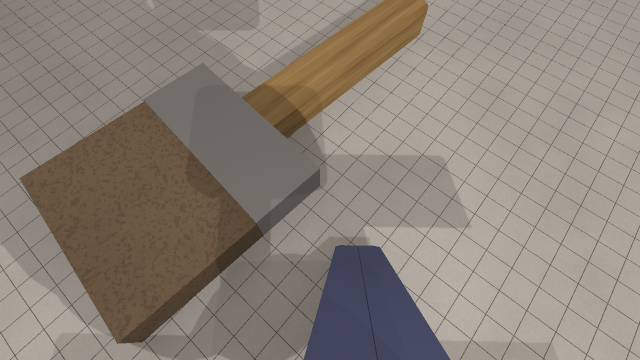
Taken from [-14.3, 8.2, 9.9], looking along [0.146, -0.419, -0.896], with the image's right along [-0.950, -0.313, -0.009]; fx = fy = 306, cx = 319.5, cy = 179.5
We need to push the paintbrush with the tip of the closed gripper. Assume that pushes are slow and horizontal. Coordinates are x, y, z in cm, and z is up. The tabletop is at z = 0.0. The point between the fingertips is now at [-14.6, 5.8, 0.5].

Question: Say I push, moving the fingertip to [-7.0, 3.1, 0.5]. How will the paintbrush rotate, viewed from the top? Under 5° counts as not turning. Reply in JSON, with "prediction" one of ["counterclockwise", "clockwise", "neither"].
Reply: {"prediction": "clockwise"}

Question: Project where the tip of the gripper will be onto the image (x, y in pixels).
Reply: [181, 121]

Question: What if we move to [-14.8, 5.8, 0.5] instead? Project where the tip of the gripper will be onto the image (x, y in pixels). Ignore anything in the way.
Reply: [363, 254]
